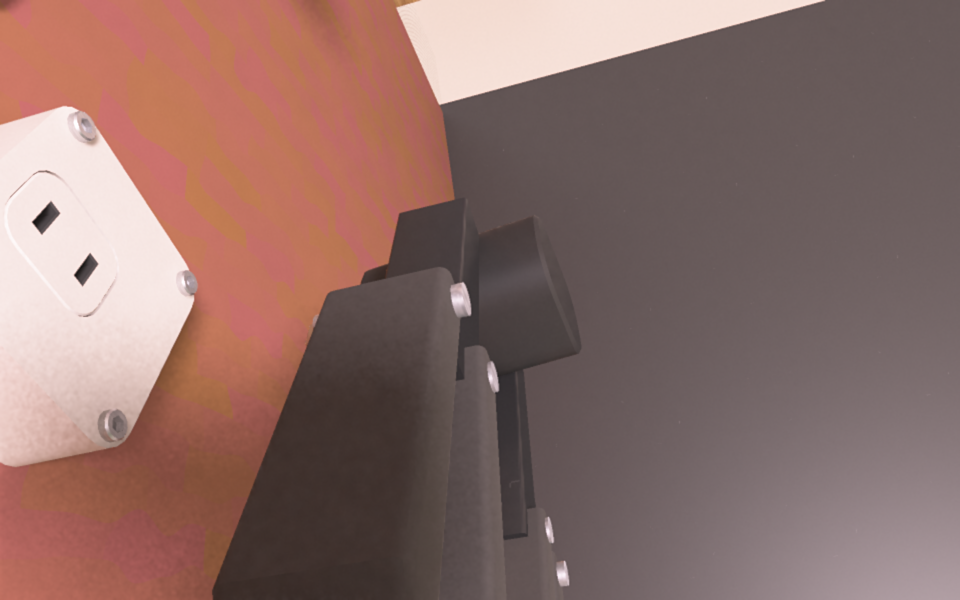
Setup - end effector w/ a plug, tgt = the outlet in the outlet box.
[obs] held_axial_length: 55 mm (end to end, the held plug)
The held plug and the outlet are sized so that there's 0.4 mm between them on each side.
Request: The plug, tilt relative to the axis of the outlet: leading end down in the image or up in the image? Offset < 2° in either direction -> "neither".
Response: Down

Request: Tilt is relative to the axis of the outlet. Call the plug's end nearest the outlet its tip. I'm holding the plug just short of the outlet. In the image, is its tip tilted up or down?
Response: Down

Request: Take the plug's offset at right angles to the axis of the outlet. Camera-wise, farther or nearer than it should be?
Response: Farther

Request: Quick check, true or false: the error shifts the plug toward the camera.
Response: False

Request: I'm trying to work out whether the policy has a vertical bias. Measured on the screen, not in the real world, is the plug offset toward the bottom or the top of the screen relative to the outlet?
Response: Bottom

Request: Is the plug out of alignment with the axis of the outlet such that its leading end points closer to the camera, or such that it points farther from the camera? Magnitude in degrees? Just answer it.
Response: Farther, 3°

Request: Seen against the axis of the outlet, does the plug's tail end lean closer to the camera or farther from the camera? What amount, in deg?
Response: Closer, 3°
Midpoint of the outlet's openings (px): (67, 244)
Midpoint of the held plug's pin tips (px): (322, 356)
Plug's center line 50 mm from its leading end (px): (536, 291)
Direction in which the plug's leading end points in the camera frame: [-0.93, 0.29, 0.22]
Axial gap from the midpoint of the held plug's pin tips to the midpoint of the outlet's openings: 36.6 mm
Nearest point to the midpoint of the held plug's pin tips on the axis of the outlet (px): (236, 200)
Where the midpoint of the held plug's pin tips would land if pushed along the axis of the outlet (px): (174, 388)
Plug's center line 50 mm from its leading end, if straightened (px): (542, 309)
